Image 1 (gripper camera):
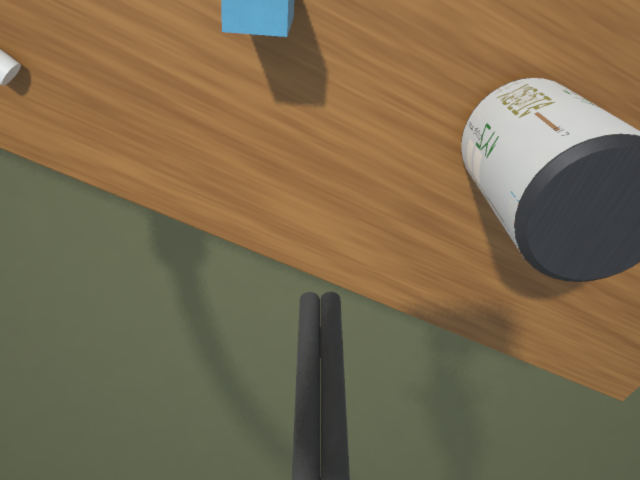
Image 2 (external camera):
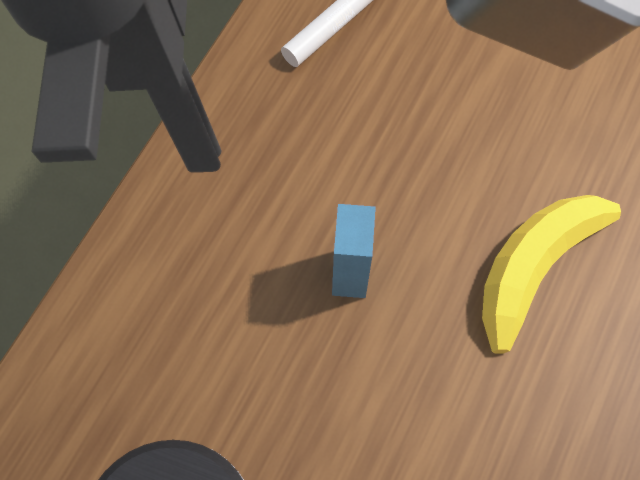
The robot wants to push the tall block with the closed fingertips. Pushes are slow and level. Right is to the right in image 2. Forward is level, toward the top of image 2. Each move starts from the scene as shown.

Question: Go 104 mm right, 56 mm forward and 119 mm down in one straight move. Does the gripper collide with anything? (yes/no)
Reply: no

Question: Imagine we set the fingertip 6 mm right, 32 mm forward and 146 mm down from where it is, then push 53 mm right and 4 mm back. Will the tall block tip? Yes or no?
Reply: Yes
